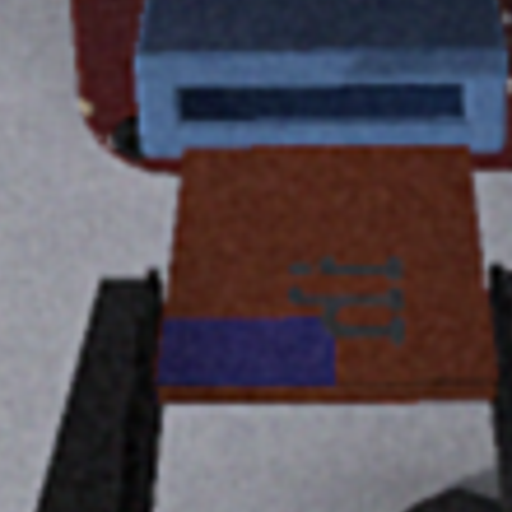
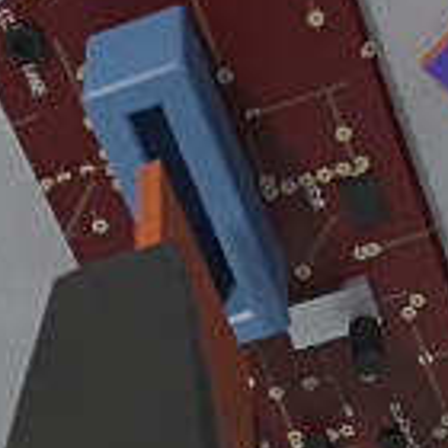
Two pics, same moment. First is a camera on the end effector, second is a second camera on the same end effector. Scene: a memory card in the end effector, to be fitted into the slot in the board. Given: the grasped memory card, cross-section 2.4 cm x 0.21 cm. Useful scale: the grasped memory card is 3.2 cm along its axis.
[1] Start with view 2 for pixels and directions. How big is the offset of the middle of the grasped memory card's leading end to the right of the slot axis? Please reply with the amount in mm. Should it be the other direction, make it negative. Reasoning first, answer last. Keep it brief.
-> Leading end at (194, 266), slot at (190, 218)
Gap along the axis ≈ 8.5 mm
Pushed straight in, it lands at (193, 221)
Its miss has a component of 3.0 px right
Scale that way ≈ 10.09 px/mm
Offset = 3.0 / 10.09 = 0.3 mm
Answer: 0.3
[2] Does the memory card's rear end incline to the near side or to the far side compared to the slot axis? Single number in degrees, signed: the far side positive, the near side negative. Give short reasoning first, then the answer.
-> If it were straight, the memory card would be seen about 32° from end-on
It's seen about 32° from end-on
Its rear end leans 32 - 32 = 0°
Answer: 0
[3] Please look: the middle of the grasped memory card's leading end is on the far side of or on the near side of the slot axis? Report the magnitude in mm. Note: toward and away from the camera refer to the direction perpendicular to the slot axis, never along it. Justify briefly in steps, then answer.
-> View 2: leading end at (194, 266), slot at (190, 218)
View 1: leading end at (326, 154), slot at (322, 104)
Let g be the gap along the axis, d the offset away from view 2's camera, and s the offset to the right in view 2
s ≈ 0.3 mm
In view 2 it looks 4.5 mm out along the axis: 0.5 g + 0.86 d = 4.5
In view 1 it looks 0.4 mm across the axis (right is positive): 0.95 d + 0.32 s = 0.4
Solving: g = 8.4 mm, d = 0.3 mm
Answer: 0.3 mm to the far side
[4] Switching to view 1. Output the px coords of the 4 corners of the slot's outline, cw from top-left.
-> (177, 89), (466, 86), (465, 119), (179, 123)
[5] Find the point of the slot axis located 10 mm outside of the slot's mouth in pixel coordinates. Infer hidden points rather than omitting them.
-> (322, 165)
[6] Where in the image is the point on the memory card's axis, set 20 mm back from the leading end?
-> (326, 293)
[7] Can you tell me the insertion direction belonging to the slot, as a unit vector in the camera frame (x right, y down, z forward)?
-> [0.03, -0.53, 0.85]
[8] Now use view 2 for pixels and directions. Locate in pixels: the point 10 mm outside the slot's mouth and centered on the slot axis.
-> (191, 272)
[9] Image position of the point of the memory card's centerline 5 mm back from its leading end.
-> (195, 295)
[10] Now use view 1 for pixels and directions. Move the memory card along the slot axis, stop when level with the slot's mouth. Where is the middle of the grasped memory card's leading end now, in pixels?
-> (326, 103)
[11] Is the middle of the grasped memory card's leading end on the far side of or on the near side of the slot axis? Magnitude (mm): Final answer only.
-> 0.2 mm to the near side
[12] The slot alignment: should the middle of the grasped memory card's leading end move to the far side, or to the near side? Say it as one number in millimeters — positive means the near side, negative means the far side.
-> -0.2
